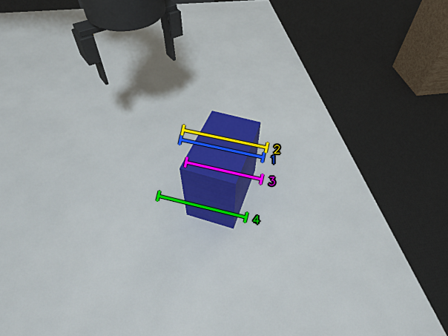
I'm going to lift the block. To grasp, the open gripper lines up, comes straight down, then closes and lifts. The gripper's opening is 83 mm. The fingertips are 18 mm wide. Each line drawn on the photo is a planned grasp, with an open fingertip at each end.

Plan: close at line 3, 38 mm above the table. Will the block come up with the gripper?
Yes
